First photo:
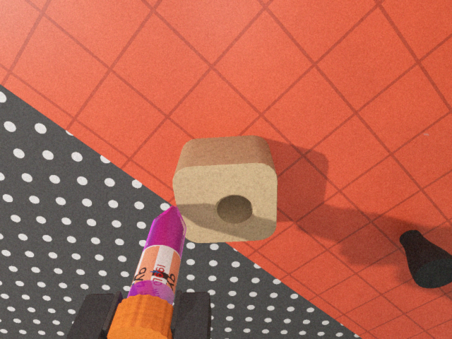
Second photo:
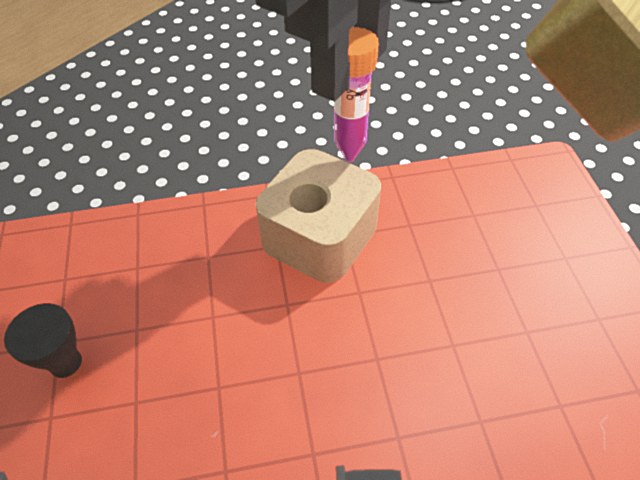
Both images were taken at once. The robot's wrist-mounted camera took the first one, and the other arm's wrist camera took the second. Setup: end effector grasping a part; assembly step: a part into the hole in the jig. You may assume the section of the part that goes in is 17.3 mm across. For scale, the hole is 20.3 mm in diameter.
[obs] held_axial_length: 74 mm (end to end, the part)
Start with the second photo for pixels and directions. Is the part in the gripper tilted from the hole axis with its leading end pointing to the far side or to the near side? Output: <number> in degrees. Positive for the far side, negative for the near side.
0.0

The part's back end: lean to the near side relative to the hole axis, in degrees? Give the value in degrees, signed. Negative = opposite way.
0.0

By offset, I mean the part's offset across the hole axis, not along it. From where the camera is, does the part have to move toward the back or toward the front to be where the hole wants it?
front

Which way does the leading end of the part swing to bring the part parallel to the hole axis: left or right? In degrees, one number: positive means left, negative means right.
0.0
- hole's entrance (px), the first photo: (234, 211)
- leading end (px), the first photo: (174, 208)
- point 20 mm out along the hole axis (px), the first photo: (235, 237)
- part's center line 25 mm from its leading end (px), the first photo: (165, 240)
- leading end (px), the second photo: (349, 159)
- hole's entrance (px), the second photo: (308, 196)
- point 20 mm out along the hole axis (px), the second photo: (307, 169)
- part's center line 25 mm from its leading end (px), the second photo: (350, 124)
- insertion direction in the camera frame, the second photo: [0.01, 0.60, 0.80]
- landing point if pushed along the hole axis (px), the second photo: (349, 161)
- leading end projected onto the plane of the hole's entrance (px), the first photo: (174, 207)
